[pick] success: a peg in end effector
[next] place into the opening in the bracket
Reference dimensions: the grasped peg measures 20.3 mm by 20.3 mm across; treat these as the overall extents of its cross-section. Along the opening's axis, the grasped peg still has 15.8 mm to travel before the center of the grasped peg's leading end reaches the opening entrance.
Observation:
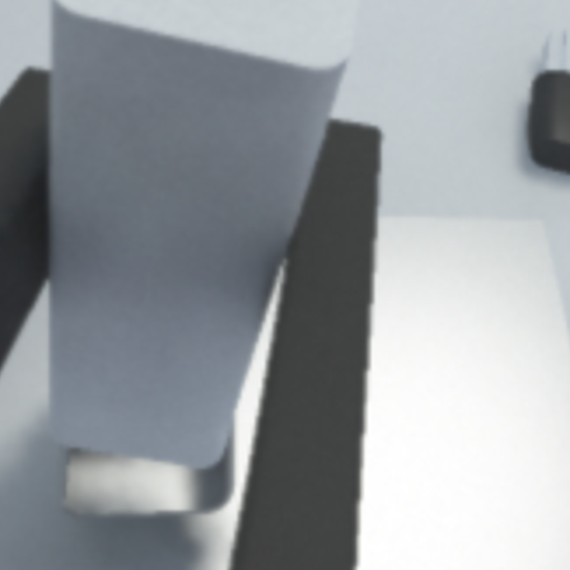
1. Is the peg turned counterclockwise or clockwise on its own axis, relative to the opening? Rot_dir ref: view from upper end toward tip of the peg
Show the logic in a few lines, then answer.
Across its tip, its midline runs from [68, 360] to [235, 391]
Matched to the opening, that would run from [65, 374] to [236, 377]
So it's rolled about 10° clockwise
=> clockwise
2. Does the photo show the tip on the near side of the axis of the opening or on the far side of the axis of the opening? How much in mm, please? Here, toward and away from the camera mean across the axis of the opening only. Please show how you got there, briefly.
Tip at [152, 376], opening at [150, 430]
Gap along the axis ≈ 15.8 mm
Pushed straight in, it lands at [150, 429]
Its miss has a component of 0.5 px to the far side
Scale that way ≈ 7.27 px/mm
Offset = 0.5 / 7.27 = 0.1 mm
=> far side, 0.1 mm
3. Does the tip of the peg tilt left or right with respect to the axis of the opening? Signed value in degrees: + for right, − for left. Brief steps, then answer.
Tip at [152, 376]
50 mm back along its center line: [196, 118]
If it were straight, that would be at [164, 115]
The difference has a component of 32.5 px right
At about 11.88 px/mm, that's 32.5 / 11.88 = 2.7 mm
Its upper end leans asin(2.7 / 50) = 3° that way, so its tip points left
=> -3
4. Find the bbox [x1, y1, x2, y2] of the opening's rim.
[59, 358, 229, 512]
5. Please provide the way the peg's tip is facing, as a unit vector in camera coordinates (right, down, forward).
[-0.26, 0.64, 0.72]
